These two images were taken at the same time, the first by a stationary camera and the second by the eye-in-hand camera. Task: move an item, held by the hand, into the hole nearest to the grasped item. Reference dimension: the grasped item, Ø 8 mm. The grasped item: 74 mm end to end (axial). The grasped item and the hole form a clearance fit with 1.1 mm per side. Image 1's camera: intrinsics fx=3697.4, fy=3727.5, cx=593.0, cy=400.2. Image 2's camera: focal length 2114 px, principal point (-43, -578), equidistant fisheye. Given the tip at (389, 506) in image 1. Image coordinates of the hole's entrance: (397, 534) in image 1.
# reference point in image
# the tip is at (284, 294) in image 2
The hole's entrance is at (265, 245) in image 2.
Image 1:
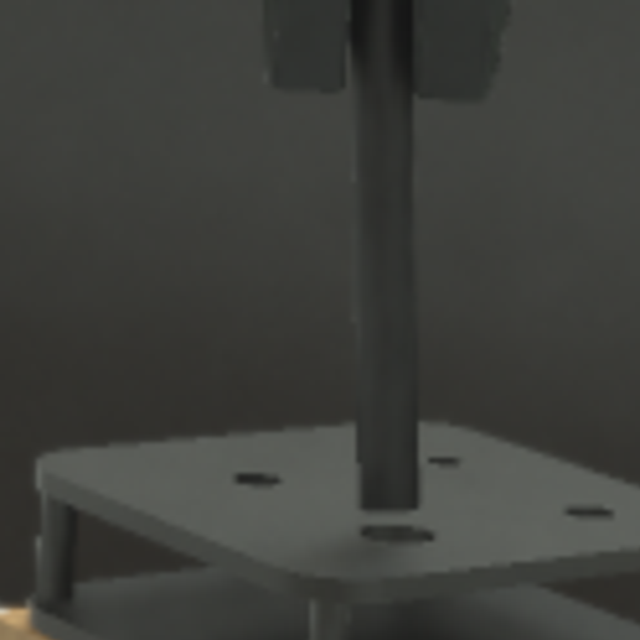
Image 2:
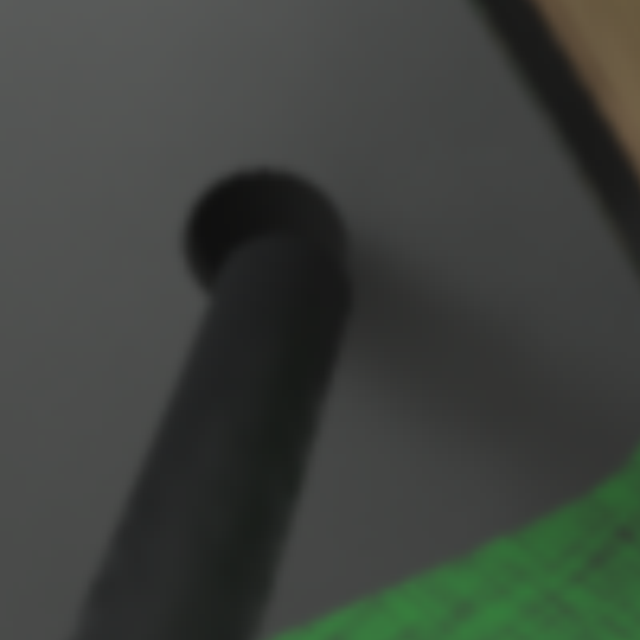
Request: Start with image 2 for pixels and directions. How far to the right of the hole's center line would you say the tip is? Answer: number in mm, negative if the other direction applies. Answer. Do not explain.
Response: 2.1
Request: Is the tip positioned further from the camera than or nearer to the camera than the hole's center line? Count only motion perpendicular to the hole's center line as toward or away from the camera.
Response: further
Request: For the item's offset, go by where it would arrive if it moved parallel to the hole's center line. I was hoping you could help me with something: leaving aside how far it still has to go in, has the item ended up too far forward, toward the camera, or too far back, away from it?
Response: back
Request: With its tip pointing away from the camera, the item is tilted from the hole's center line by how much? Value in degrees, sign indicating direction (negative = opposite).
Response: -4
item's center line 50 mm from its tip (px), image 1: (382, 120)
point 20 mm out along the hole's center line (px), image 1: (407, 382)
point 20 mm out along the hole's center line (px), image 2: (205, 385)
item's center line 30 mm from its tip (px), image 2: (184, 586)
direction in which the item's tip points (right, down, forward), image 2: [0.29, -0.08, 0.95]
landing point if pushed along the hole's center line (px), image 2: (294, 268)
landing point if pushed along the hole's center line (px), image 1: (387, 536)
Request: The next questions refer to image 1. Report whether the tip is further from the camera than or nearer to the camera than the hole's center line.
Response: nearer
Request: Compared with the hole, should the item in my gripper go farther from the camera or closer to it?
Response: It should go farther from the camera.
